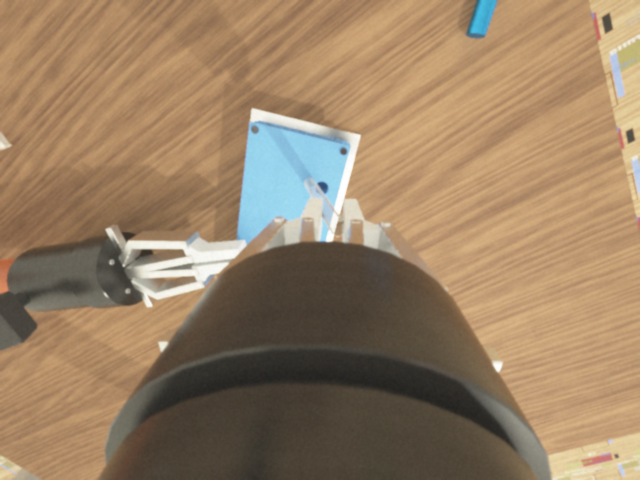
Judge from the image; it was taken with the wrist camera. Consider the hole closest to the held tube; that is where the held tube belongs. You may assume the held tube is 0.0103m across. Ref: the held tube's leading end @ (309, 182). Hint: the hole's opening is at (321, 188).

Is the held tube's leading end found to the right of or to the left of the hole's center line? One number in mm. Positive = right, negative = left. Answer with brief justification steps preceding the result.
Leading end at (309, 182), hole at (321, 188)
Gap along the axis ≈ 1.3 mm
Pushed straight in, it lands at (309, 182)
Its miss has a component of 12.2 px left
Scale that way ≈ 1.05 px/mm
Offset = 12.2 / 1.05 = 11.6 mm
Final answer: -11.6
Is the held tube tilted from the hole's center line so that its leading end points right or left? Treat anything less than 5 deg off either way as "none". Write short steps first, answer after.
Leading end at (309, 182)
50 mm back along its center line: (319, 198)
If it were straight, that would be at (303, 197)
The difference has a component of 15.0 px right
At about 1.27 px/mm, that's 15.0 / 1.27 = 11.8 mm
Its back end leans asin(11.8 / 50) = 14° that way, so its leading end points left
Final answer: Left
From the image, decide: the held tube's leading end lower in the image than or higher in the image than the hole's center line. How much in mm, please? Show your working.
Leading end at (309, 182), hole at (321, 188)
Gap along the axis ≈ 1.3 mm
Pushed straight in, it lands at (309, 182)
Its miss has a component of 5.7 px toward the top of the picture
Scale that way ≈ 1.04 px/mm
Offset = 5.7 / 1.04 = 5.5 mm
Final answer: 5.5 mm higher
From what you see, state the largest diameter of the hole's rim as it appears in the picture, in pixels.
14
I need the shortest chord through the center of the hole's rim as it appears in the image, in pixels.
13
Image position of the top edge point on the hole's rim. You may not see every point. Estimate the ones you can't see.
(321, 181)
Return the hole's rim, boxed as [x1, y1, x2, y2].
[315, 181, 328, 194]
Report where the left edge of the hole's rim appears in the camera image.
(315, 188)
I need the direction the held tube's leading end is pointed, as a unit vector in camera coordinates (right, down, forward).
[-0.18, -0.42, 0.89]
